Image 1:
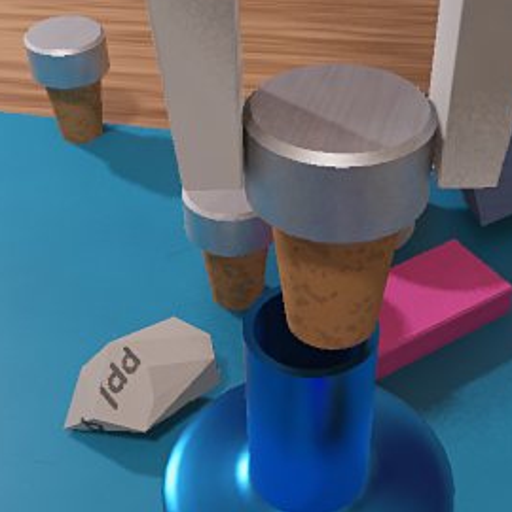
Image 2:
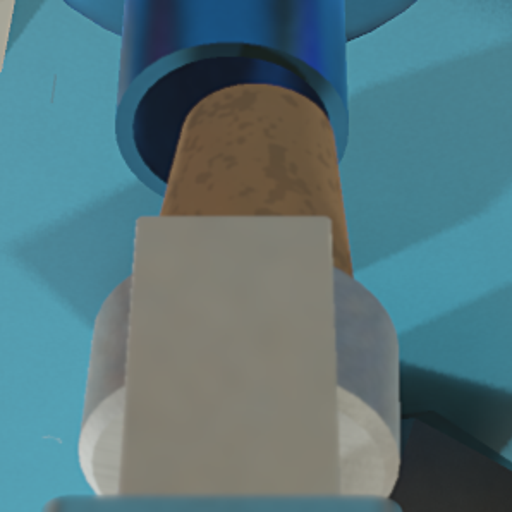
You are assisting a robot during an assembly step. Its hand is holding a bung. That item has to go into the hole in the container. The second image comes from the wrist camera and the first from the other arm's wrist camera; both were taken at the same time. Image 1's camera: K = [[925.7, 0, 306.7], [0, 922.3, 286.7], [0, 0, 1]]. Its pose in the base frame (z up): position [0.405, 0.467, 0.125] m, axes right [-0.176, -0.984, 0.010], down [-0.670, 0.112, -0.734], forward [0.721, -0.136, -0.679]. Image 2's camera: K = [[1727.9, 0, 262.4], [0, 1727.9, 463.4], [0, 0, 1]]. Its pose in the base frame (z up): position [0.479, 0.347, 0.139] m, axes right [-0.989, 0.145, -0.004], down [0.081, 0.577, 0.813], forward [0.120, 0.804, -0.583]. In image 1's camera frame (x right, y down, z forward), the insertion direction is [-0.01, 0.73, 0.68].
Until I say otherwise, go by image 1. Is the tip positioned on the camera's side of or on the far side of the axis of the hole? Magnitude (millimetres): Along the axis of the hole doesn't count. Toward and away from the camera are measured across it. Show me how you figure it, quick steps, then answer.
Image 1: tip at [331, 317], hole at [311, 326]
Image 2: tip at [258, 142], hole at [231, 133]
Let g be the gap along the axis, d the offset away from image 1's camera, and s the offset to the right in image 1
s ≈ 2.9 mm
In image 1 it looks 1.3 mm out along the axis: 0.7 g + 0.71 d - 0.01 s = 1.3
In image 2 it looks 2.2 mm across the axis (right is positive): -1.0 d + 0.03 s = 2.2
Solving: g = 4.0 mm, d = -2.1 mm
Final answer: Camera's side, 2.1 mm
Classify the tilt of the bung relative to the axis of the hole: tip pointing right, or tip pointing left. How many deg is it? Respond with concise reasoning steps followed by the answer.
Tip at [331, 317]
30 mm back along its center line: [339, 131]
If it were straight, that would be at [339, 136]
The difference has a component of 0.2 px left
At about 8.47 px/mm, that's 0.2 / 8.47 = 0.0 mm
Its back end leans asin(0.0 / 30) = 0° that way
Final answer: 0°
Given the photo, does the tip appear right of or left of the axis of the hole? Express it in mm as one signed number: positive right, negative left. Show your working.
Tip at [331, 317], hole at [311, 326]
Gap along the axis ≈ 4.0 mm
Pushed straight in, it lands at [331, 337]
Its miss has a component of 20.1 px right
Scale that way ≈ 6.98 px/mm
Offset = 20.1 / 6.98 = 2.9 mm
Final answer: 2.9
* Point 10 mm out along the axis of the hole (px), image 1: [312, 275]
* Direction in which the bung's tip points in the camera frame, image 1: [-0.01, 0.76, 0.65]
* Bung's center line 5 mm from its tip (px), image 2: [255, 185]
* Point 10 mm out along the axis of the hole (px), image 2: [230, 219]
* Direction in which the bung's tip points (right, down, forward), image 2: [0.04, -0.81, 0.58]
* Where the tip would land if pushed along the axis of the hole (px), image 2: [258, 108]
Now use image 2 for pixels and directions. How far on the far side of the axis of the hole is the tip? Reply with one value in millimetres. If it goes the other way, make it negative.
-2.8
